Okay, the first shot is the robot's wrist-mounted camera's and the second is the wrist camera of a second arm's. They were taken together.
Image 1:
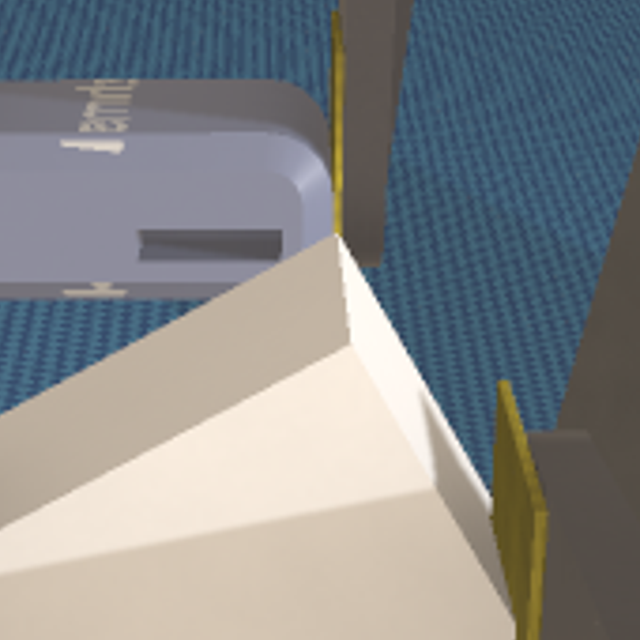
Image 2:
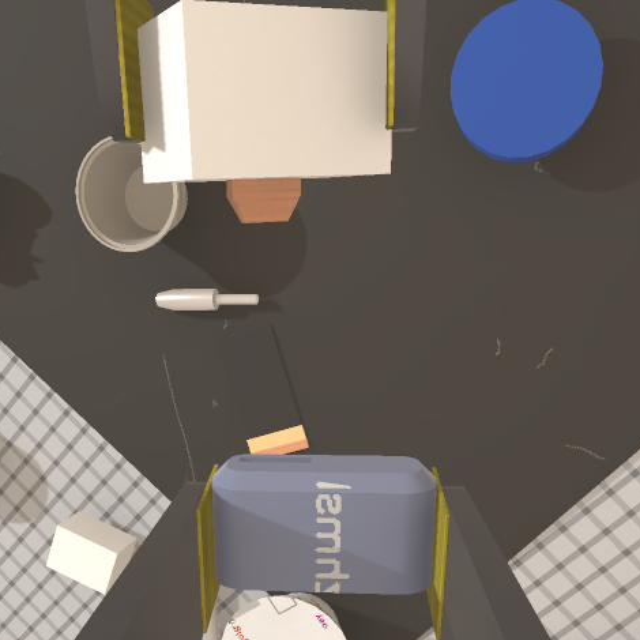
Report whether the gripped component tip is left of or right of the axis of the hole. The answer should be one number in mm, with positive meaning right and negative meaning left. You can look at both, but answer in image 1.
1.5
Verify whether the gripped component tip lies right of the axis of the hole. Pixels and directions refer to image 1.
Yes
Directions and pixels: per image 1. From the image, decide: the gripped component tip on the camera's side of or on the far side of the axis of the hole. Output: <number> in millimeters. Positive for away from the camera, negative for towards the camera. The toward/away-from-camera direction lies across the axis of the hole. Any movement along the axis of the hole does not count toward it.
1.5
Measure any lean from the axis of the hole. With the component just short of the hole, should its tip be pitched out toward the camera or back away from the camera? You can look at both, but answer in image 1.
Out toward the camera
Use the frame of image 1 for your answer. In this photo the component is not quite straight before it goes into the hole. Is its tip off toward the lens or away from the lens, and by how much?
Away from the lens, 2°
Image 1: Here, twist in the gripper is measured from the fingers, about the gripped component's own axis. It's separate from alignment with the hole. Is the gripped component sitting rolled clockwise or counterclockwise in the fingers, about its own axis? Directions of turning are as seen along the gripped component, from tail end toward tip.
Counterclockwise
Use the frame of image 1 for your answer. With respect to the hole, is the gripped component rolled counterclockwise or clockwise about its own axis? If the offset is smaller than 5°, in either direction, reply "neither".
Counterclockwise
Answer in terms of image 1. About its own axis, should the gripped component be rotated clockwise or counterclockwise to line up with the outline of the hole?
Clockwise
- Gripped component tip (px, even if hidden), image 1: [211, 447]
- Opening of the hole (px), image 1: [209, 245]
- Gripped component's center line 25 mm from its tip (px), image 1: [205, 612]
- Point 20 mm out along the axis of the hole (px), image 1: [200, 333]
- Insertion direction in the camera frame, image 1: [0.10, -0.42, 0.90]
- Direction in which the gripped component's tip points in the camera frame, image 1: [0.08, -0.39, 0.92]
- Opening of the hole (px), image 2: [275, 459]
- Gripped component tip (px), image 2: [265, 222]
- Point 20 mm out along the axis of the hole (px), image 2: [274, 336]
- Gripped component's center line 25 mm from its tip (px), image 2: [259, 35]
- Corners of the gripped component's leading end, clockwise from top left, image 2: [241, 223], [284, 220], [288, 220], [245, 223]
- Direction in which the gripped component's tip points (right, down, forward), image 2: [0.03, 0.94, 0.34]
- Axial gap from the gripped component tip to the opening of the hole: 37.0 mm
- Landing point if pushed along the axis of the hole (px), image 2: [267, 456]
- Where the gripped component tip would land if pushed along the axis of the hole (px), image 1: [226, 265]
